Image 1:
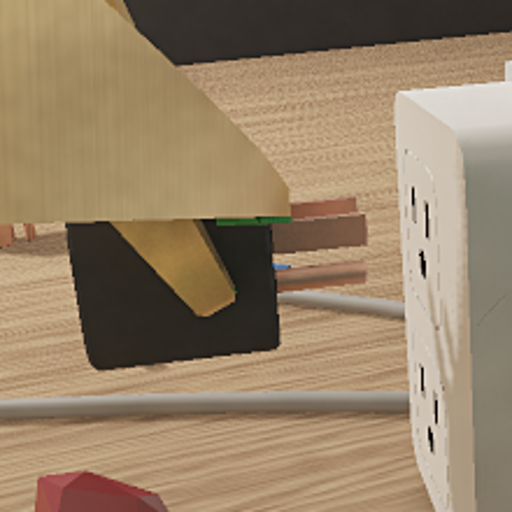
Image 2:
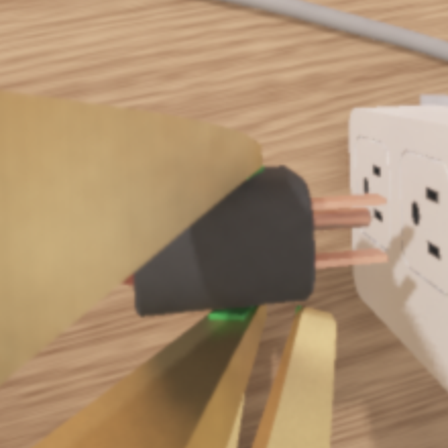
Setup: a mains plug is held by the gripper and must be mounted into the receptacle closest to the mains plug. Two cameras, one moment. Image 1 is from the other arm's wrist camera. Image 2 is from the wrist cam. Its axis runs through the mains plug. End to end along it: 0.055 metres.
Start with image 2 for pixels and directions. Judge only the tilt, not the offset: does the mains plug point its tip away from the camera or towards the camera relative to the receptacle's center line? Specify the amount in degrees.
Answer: 0°
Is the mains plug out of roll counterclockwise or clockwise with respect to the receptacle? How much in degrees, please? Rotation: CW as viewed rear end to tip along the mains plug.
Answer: 0°
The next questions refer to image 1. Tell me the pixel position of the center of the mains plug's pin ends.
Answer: (364, 243)
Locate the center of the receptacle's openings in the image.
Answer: (421, 236)
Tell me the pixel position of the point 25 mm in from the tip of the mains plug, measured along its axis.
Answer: (239, 257)
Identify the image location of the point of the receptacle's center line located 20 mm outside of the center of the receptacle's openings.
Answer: (323, 247)
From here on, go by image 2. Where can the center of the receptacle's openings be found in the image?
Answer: (424, 218)
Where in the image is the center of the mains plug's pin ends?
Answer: (376, 221)
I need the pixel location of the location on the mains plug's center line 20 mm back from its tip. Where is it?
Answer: (292, 228)
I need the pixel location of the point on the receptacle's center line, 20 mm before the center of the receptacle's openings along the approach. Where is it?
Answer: (342, 224)
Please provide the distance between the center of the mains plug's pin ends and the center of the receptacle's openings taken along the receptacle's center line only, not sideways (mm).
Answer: 11.8
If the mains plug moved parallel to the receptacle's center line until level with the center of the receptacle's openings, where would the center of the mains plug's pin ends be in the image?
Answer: (424, 218)
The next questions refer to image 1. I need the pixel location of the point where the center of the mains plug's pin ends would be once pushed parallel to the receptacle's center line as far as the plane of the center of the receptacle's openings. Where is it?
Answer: (421, 237)
